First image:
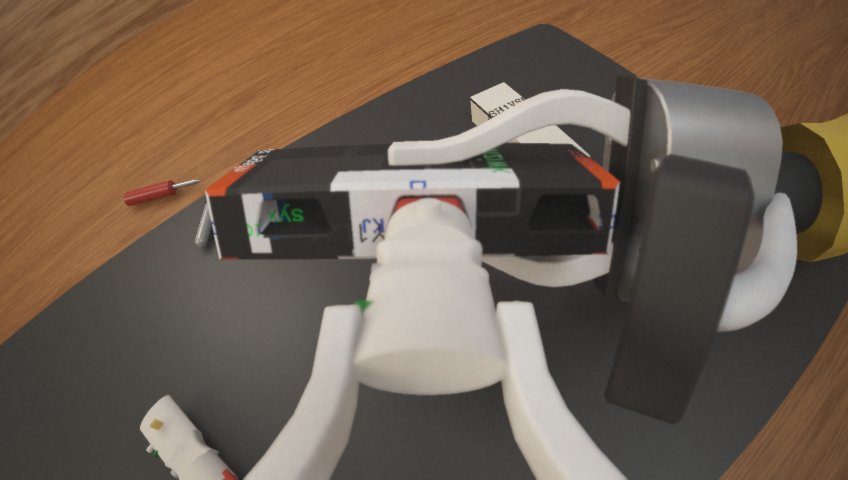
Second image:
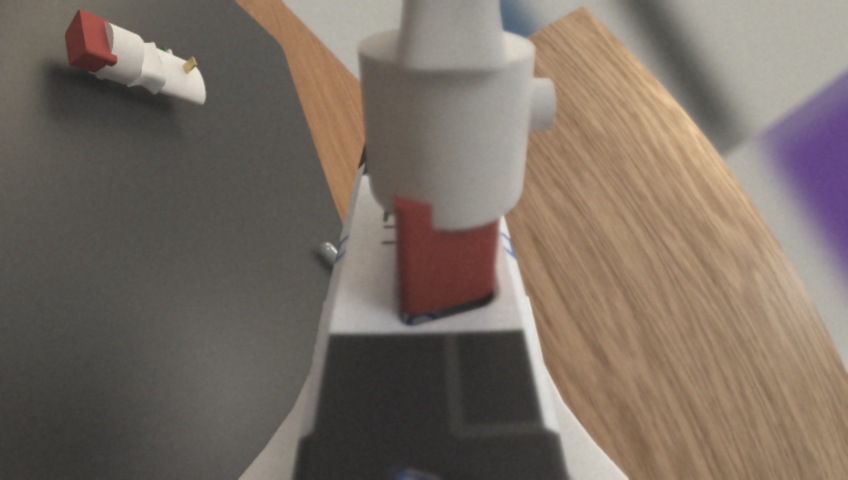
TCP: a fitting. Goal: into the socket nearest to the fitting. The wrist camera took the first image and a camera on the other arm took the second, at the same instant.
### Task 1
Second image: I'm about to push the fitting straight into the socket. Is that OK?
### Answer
Yes. It's lined up and straight, so guide it straight in.
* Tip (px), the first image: [429, 215]
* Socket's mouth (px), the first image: [429, 215]
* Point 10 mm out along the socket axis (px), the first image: [429, 227]
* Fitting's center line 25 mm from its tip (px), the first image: [429, 249]
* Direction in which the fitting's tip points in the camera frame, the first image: [0.01, -0.42, 0.91]
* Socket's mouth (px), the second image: [444, 254]
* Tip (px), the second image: [444, 254]
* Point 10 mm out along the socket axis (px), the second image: [444, 194]
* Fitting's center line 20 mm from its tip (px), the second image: [445, 122]
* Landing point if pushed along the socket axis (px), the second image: [444, 254]
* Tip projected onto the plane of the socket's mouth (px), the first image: [429, 214]
